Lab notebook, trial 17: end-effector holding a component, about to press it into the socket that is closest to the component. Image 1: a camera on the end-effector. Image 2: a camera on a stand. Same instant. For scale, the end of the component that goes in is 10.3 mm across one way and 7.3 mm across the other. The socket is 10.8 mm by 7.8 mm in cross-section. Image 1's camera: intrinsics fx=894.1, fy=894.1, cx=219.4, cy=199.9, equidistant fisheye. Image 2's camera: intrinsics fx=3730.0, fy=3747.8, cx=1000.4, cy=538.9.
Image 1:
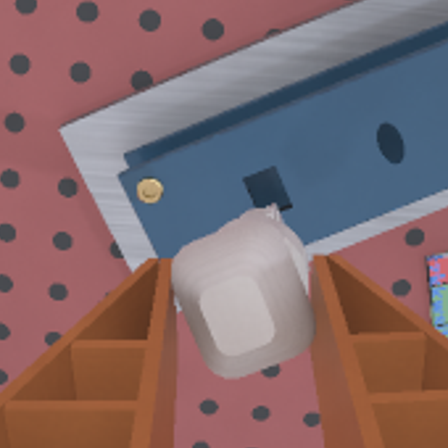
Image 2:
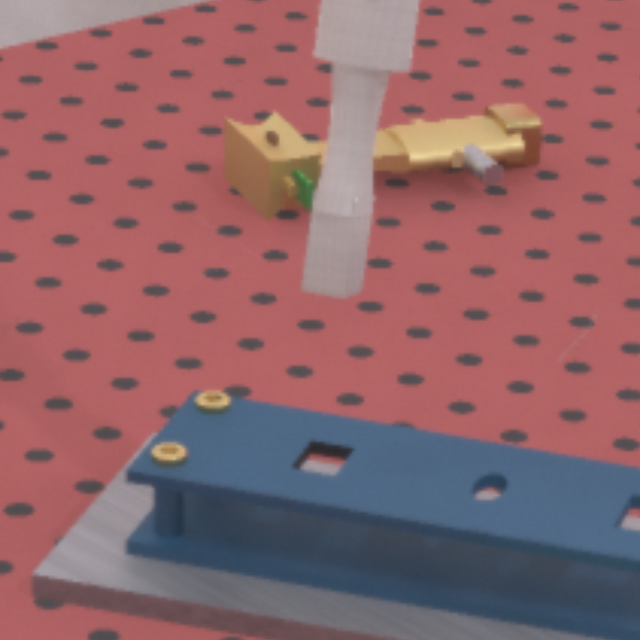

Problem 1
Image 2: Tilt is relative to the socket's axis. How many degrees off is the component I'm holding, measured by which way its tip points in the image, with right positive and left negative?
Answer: -6°
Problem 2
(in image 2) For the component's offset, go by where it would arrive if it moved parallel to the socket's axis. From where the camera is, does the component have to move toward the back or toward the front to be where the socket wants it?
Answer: front
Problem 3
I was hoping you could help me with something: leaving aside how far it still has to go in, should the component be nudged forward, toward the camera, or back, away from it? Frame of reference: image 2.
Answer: forward
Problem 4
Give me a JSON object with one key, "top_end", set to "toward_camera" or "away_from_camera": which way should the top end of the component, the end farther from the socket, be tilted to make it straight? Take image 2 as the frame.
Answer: {"top_end": "toward_camera"}
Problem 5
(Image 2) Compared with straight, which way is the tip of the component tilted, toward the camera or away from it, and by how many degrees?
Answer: Toward the camera, 16°
